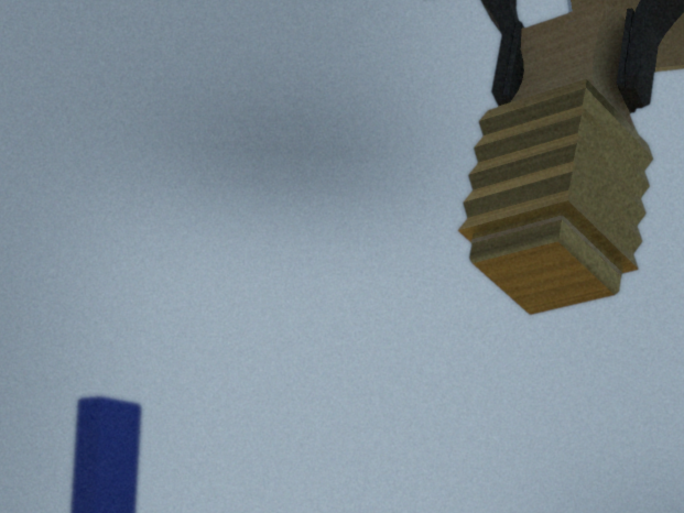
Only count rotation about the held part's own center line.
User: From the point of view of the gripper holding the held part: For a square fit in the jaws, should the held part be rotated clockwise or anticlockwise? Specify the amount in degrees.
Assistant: 16 degrees anticlockwise

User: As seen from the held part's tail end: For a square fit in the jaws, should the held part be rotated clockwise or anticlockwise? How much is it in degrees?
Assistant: 16 degrees anticlockwise

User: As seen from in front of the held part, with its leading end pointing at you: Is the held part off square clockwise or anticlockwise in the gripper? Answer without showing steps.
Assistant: anticlockwise

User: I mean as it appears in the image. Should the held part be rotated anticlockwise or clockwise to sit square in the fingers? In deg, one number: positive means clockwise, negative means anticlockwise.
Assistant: 16
